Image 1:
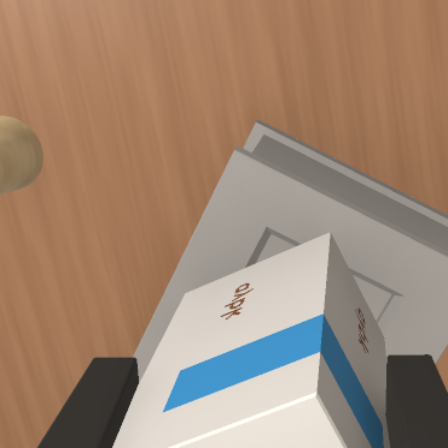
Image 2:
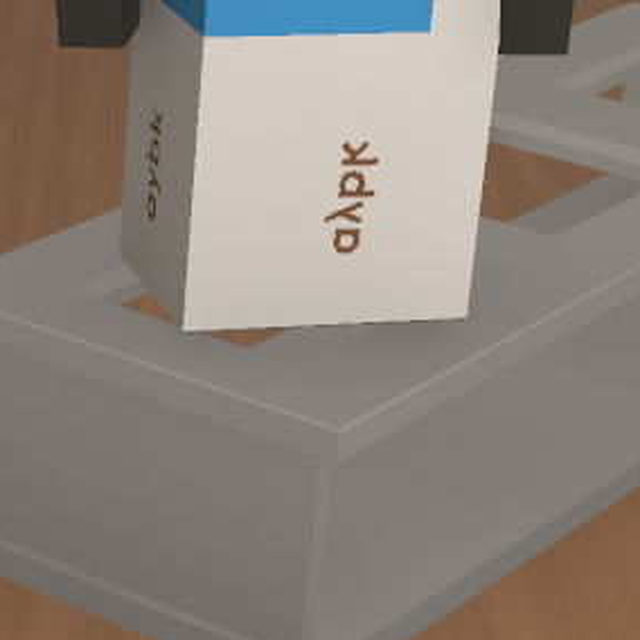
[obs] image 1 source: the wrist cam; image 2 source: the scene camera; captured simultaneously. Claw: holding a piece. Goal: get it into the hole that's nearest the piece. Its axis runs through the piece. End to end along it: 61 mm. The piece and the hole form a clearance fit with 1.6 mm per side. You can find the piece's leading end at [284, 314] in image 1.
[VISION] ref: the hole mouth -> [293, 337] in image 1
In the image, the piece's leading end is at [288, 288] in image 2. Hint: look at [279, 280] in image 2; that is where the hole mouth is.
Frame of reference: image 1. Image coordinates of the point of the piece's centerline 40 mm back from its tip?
[263, 424]
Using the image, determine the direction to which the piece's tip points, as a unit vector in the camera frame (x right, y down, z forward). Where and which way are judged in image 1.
[0.08, -0.27, 0.96]
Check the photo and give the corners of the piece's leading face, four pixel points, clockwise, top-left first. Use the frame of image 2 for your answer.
[118, 257], [384, 246], [466, 320], [182, 334]
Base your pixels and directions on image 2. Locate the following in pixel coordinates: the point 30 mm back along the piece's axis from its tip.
[308, 65]
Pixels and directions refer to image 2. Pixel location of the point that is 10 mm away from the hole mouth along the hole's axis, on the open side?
[286, 210]
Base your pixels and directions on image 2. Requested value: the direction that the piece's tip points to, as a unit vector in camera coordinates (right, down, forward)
[-0.03, 0.90, 0.43]
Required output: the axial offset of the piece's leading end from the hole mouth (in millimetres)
1.7 mm
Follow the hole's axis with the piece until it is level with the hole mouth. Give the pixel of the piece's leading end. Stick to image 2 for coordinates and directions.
[287, 300]
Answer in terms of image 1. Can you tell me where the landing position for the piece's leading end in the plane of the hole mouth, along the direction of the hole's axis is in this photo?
[285, 311]
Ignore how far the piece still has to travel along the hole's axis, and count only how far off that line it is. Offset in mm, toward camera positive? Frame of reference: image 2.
6.9 mm
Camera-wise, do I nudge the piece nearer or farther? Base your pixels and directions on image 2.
farther
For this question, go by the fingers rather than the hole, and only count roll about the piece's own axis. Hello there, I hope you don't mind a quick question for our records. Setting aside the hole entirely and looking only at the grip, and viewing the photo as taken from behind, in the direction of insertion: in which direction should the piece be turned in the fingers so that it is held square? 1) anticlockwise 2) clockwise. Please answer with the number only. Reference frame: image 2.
2
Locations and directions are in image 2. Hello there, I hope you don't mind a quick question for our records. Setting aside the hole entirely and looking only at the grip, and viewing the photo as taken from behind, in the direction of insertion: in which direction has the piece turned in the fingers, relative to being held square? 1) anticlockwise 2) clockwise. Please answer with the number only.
1
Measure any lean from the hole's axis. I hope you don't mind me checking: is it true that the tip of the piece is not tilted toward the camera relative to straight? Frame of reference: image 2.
No
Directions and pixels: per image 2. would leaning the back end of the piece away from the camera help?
no
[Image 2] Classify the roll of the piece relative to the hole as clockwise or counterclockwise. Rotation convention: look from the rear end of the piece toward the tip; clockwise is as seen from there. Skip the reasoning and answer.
clockwise
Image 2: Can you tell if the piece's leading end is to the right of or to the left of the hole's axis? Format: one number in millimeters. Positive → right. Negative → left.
1.3
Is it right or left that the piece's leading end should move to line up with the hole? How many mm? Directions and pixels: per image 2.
left, 1.3 mm
